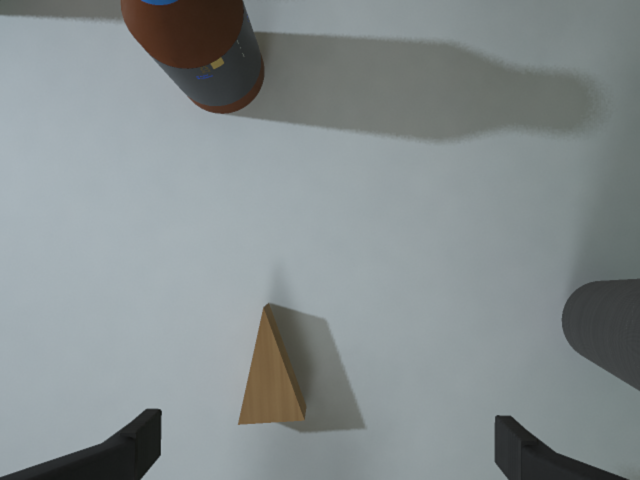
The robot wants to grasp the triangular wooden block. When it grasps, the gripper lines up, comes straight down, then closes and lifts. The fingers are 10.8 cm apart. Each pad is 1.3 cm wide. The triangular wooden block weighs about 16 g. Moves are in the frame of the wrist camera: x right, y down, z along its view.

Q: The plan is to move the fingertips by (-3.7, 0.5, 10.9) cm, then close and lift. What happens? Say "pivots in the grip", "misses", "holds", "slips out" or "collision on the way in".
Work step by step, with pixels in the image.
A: Open fingertips: (163, 359) and (354, 362)
Their height above the table: 1.8 cm
Way in: clear.
The fingers overlap it by 0.5 cm from their tips.
Width at the pads: 2.1 cm
Once gripped, the pads press on it about 15° from head-on.
Weight: about 16 g
Center of mass: (271, 378), 1.1 cm horizontally from the middle of where it's gripped
The pads can hold that.
Answer: holds
